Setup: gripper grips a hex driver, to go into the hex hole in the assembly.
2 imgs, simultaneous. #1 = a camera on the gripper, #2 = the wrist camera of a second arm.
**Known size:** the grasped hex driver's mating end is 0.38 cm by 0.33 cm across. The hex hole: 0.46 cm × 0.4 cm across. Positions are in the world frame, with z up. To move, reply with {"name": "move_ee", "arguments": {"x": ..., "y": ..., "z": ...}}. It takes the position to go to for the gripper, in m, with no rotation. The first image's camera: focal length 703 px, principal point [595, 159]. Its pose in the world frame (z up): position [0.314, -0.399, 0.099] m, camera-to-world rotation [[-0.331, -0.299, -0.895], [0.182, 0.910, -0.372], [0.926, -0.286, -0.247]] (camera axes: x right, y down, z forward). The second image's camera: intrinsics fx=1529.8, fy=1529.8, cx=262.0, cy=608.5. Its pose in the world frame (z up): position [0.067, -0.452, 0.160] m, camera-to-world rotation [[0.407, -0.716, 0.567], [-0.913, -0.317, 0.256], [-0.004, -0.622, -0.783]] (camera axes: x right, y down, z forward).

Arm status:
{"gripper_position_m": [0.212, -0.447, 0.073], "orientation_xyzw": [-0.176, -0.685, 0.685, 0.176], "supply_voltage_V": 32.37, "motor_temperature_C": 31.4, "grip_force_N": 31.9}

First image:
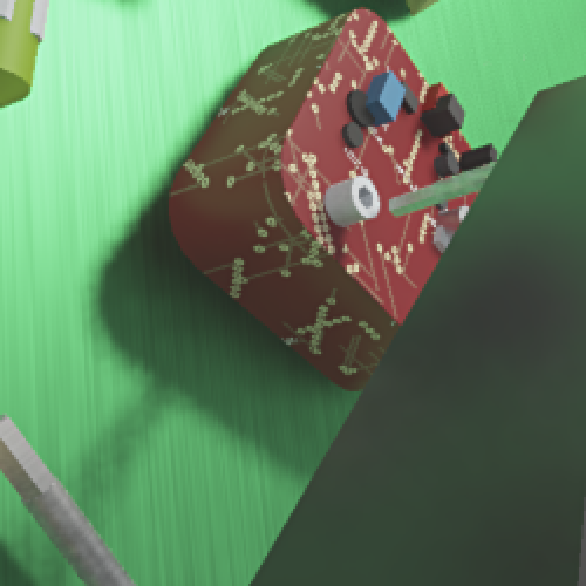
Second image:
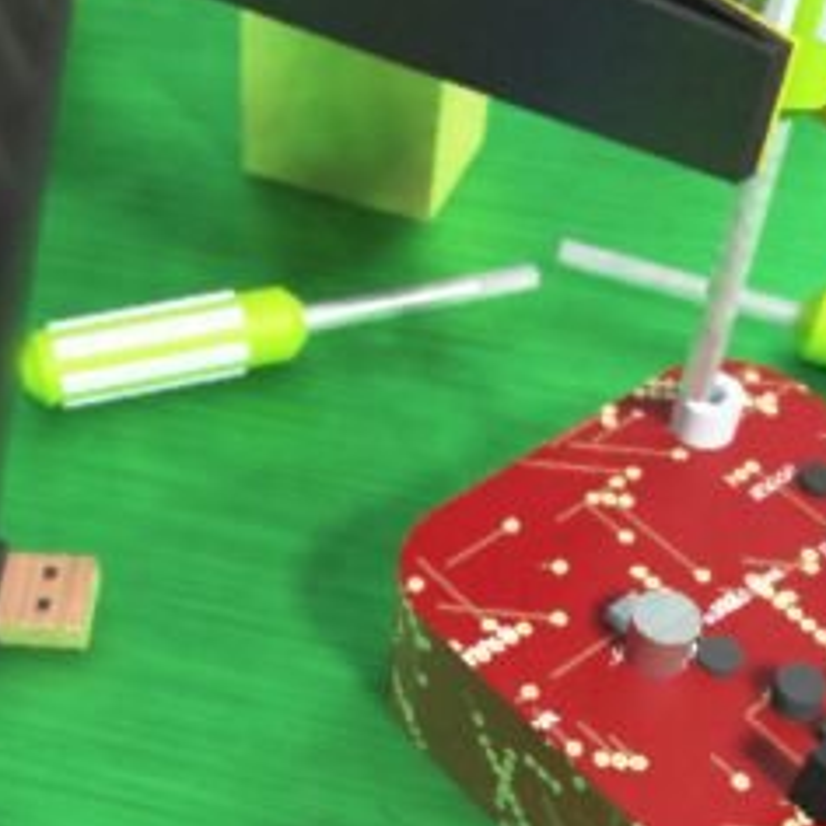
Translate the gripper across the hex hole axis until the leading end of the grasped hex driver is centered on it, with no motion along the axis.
{"name": "move_ee", "arguments": {"x": 0.216, "y": -0.449, "z": 0.073}}
